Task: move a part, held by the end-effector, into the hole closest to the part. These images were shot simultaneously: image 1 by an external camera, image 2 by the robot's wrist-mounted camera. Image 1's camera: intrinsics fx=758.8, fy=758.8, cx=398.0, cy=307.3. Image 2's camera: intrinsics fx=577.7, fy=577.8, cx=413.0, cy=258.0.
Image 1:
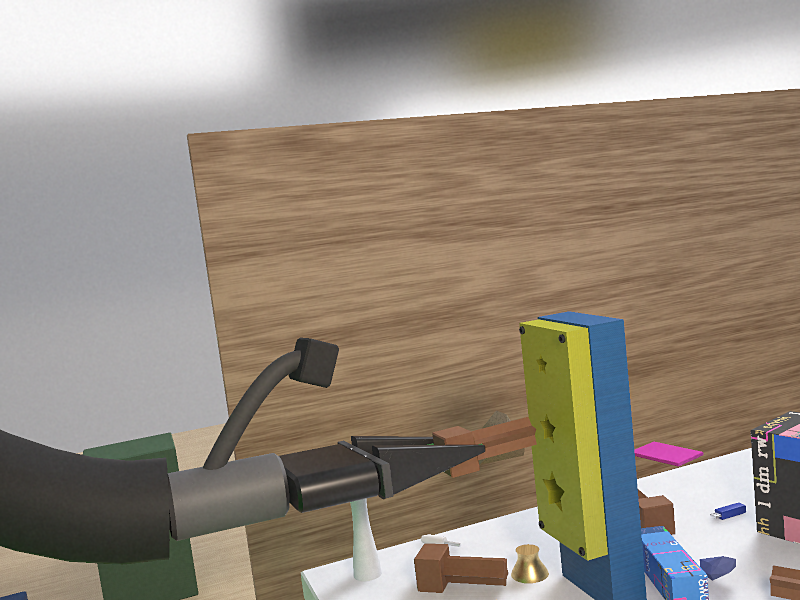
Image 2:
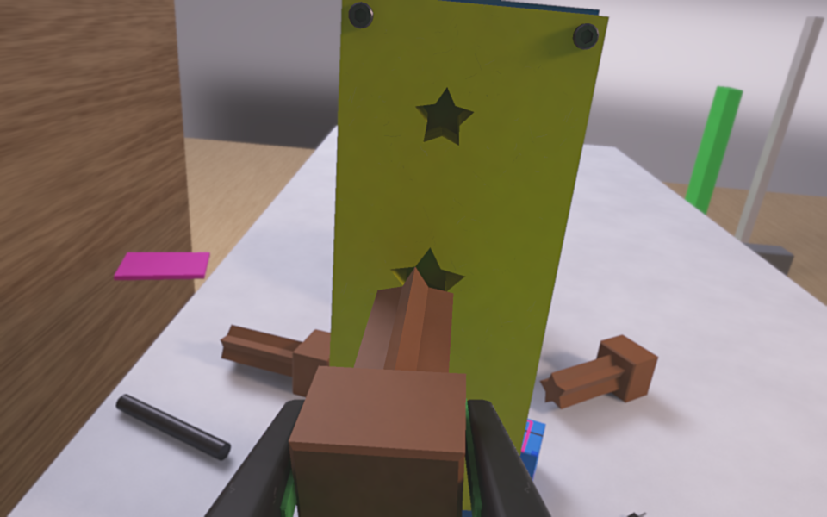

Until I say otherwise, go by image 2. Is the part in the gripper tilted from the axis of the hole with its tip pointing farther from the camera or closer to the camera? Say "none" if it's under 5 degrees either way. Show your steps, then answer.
If it were straight, the part would be seen about 28° from end-on
It's seen about 30° from end-on
Its rear end leans 30 - 28 = 2° farther from the camera, so its tip points closer to the camera
Answer: none
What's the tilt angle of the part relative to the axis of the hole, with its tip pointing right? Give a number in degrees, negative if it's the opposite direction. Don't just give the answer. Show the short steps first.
Tip at [415, 302]
50 mm back along its center line: [395, 413]
If it were straight, that would be at [407, 406]
The difference has a component of 11.3 px left
At about 4.46 px/mm, that's 11.3 / 4.46 = 2.5 mm
Its rear end leans asin(2.5 / 50) = 3° that way, so its tip points right
Answer: +3
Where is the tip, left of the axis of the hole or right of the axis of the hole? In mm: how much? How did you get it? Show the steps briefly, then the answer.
Tip at [415, 302], hole at [426, 283]
Gap along the axis ≈ 13.9 mm
Pushed straight in, it lands at [416, 282]
Its miss has a component of 9.5 px left
Scale that way ≈ 3.08 px/mm
Offset = 9.5 / 3.08 = 3.1 mm
Answer: 3.1 mm left
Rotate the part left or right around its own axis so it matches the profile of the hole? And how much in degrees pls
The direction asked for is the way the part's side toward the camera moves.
5 degrees right
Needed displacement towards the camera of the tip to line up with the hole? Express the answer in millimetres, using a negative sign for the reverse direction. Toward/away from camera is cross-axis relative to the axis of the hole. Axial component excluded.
-0.3
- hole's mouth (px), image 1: [547, 428]
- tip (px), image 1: [530, 431]
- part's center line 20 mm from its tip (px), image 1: [508, 437]
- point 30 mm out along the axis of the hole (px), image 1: [515, 436]
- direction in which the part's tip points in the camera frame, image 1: [0.94, -0.19, 0.27]
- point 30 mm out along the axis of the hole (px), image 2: [424, 330]
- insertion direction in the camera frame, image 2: [0.04, -0.39, 0.92]
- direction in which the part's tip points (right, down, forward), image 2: [0.09, -0.43, 0.90]
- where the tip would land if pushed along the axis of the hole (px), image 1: [545, 427]
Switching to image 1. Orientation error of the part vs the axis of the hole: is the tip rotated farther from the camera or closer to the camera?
closer
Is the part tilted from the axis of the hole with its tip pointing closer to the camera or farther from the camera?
closer
